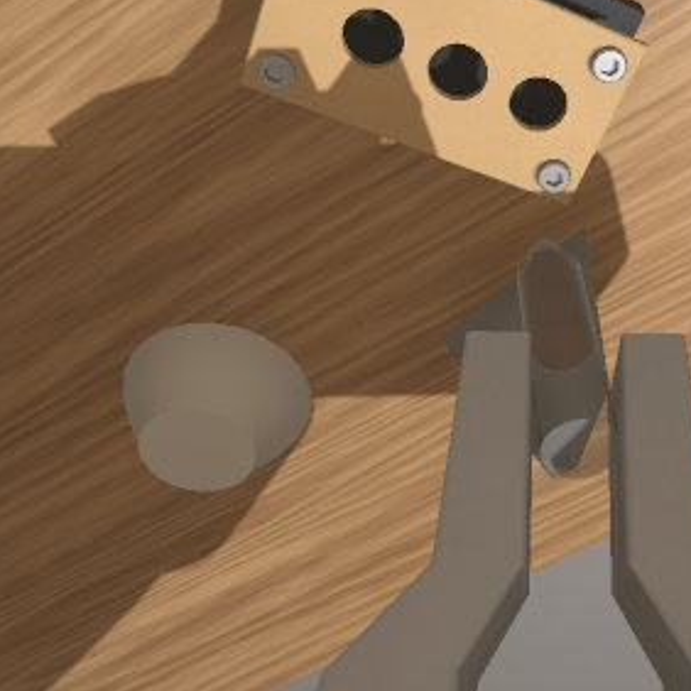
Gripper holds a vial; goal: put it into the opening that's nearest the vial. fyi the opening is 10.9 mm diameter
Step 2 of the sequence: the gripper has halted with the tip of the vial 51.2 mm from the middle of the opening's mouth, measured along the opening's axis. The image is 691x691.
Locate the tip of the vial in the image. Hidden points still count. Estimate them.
(543, 245)
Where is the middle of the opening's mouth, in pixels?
(538, 104)
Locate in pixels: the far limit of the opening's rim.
(540, 131)
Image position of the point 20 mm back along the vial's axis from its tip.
(560, 334)
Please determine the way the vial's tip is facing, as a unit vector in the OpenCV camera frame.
[-0.13, -0.55, 0.83]
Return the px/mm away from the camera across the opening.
5.0
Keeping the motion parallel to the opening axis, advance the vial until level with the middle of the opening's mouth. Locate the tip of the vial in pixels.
(532, 100)
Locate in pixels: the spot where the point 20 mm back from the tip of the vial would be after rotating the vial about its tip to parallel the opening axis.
(550, 332)
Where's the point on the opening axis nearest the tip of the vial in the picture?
(551, 250)
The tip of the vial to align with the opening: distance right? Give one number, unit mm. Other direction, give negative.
1.1
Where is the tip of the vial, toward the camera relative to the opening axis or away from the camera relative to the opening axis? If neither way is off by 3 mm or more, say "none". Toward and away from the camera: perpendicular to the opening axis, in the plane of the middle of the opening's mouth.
none
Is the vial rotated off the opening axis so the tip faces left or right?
Left
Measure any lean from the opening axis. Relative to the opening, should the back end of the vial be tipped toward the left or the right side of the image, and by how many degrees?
Toward the left side, 3 degrees
